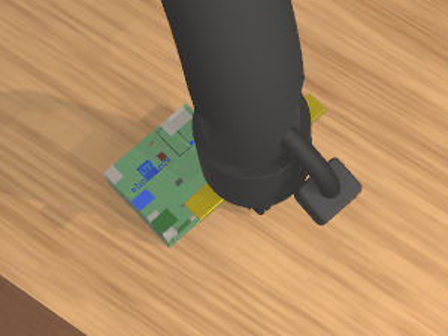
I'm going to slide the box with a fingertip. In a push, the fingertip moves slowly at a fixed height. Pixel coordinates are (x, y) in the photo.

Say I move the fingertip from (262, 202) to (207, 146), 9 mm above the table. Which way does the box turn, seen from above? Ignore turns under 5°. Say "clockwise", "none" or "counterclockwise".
counterclockwise
